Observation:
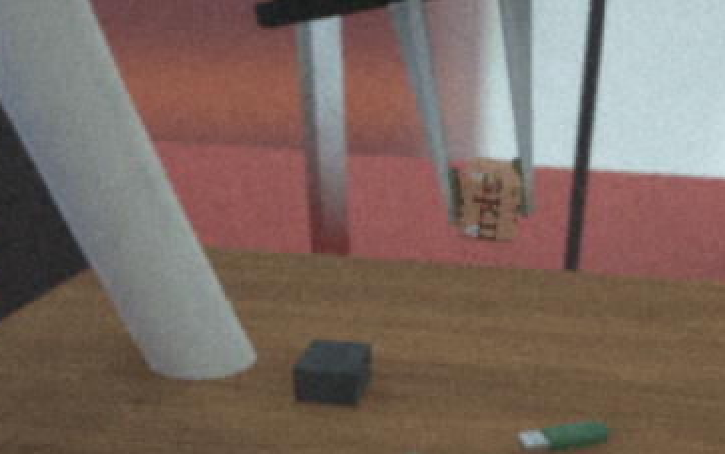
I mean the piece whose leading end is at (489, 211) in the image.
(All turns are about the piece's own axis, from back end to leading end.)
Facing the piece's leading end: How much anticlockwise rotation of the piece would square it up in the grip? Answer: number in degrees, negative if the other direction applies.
+15.1
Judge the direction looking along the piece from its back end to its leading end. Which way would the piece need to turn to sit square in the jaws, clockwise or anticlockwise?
Clockwise
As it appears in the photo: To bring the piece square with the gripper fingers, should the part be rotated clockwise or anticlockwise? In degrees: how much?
Anticlockwise, 15.1°
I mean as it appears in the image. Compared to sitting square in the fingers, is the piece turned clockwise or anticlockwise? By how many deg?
Clockwise, 15.1°
